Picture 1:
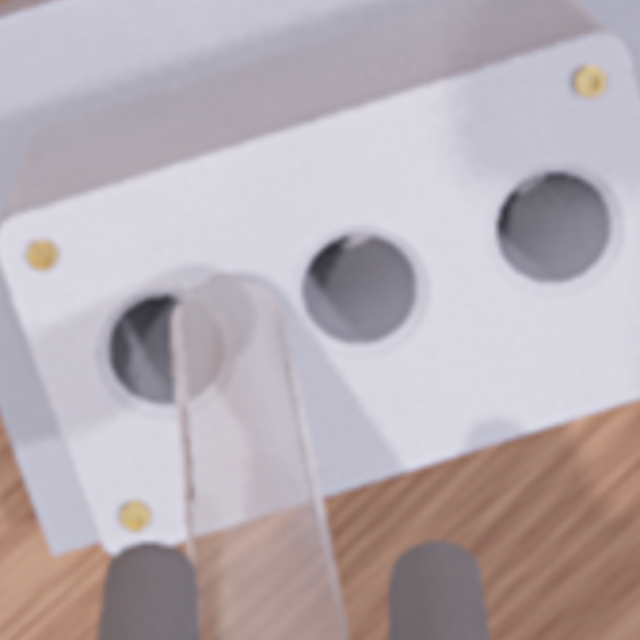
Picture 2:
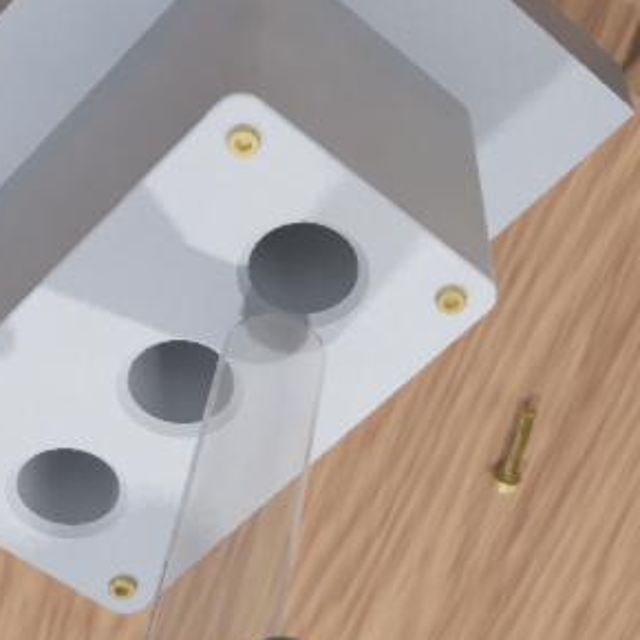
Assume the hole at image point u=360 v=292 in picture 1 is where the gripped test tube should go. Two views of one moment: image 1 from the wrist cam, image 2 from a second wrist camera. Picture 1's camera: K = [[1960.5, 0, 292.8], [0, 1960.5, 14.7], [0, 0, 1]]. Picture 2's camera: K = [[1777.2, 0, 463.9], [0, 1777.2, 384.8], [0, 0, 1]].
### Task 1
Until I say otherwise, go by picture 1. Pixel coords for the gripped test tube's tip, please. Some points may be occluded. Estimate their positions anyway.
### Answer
(228, 325)
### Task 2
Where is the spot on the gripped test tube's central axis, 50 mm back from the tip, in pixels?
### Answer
(260, 556)
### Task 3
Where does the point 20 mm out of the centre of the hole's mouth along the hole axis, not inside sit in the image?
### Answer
(373, 348)
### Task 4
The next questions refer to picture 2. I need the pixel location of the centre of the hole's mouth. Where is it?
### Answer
(180, 388)
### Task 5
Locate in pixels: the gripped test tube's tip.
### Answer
(275, 354)
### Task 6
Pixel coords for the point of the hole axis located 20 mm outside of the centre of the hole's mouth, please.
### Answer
(172, 485)
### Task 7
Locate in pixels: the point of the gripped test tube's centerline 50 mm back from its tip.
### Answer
(219, 601)
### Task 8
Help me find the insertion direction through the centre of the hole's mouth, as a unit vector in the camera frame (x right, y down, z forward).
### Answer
[-0.07, -0.62, 0.79]
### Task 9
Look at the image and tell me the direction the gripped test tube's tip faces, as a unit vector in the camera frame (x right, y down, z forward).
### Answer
[0.03, -0.55, 0.84]
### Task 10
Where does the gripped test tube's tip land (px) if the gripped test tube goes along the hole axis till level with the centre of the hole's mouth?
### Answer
(275, 329)
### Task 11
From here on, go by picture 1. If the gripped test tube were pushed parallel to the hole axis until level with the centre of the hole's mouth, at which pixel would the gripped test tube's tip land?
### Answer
(227, 310)
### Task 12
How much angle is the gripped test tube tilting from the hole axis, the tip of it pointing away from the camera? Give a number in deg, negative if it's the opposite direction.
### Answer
-7
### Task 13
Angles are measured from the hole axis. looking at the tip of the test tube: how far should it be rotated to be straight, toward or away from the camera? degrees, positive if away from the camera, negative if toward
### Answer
+7°
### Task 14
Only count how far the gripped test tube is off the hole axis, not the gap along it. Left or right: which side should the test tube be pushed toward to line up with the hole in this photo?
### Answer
right
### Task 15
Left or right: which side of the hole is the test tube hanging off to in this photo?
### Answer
left
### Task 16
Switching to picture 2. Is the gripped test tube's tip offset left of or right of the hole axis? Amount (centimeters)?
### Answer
right, 1.24 cm
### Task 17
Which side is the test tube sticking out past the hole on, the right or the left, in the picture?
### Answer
right
